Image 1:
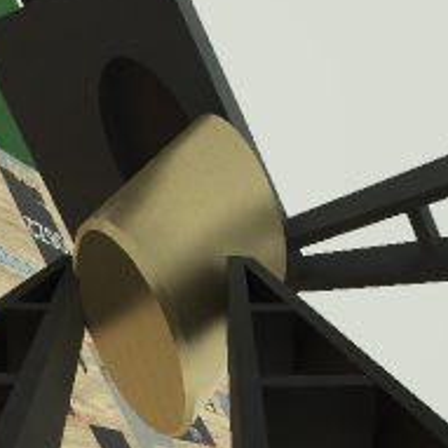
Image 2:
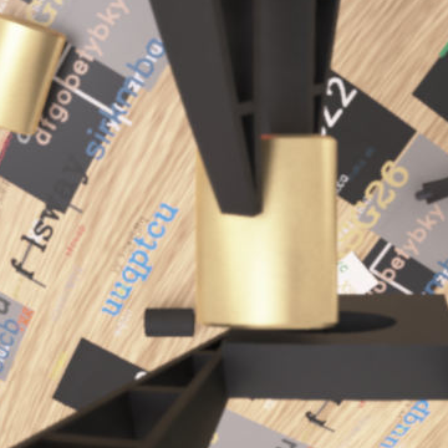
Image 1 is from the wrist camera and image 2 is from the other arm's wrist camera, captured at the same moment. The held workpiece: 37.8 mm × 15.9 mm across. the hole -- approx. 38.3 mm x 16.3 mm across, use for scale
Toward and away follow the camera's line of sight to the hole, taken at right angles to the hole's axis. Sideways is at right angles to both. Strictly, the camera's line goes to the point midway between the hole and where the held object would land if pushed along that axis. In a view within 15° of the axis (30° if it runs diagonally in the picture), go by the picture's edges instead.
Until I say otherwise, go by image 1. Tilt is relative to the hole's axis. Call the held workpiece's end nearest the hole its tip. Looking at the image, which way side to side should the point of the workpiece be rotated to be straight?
Left

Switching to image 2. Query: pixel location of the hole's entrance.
(326, 321)

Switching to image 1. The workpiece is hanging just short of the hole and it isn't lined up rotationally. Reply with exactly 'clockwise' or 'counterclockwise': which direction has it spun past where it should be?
clockwise

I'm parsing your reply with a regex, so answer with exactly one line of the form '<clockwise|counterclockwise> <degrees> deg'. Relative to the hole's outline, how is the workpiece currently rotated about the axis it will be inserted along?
clockwise 7 deg

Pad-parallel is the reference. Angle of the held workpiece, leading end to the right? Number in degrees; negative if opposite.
21

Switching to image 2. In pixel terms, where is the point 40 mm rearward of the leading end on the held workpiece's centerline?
(263, 169)

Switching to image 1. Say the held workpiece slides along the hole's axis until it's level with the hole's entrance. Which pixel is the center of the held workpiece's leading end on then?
(240, 203)

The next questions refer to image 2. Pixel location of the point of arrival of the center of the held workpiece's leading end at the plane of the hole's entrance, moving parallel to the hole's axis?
(266, 336)

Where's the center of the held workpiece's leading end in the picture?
(265, 325)

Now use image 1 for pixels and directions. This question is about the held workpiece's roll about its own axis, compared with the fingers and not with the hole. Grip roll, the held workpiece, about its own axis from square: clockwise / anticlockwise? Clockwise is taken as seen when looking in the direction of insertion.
Anticlockwise

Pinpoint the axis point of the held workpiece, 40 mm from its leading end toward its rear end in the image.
(151, 312)

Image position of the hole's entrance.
(157, 152)

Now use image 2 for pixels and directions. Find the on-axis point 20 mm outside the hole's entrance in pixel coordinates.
(325, 250)

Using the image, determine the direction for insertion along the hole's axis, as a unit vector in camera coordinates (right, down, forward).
[0.00, 0.95, 0.31]

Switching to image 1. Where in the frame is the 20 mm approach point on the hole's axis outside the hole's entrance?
(139, 181)

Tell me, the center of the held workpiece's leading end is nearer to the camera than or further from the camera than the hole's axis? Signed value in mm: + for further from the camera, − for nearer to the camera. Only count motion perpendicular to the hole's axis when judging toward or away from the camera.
2.9

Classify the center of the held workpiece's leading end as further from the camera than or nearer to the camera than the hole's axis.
Further

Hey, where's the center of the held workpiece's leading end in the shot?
(238, 207)

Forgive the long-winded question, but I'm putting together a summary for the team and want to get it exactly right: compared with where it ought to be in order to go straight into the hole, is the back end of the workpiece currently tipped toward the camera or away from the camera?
Away

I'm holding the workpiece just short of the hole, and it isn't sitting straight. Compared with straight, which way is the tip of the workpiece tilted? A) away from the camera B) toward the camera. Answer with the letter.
B

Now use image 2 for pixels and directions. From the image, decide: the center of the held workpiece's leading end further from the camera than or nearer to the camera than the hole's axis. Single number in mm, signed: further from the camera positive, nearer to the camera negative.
-8.3

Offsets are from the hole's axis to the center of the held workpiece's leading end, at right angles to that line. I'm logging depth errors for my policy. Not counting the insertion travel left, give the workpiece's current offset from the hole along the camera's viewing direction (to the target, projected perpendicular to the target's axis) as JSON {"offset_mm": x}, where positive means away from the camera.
{"offset_mm": -8.3}
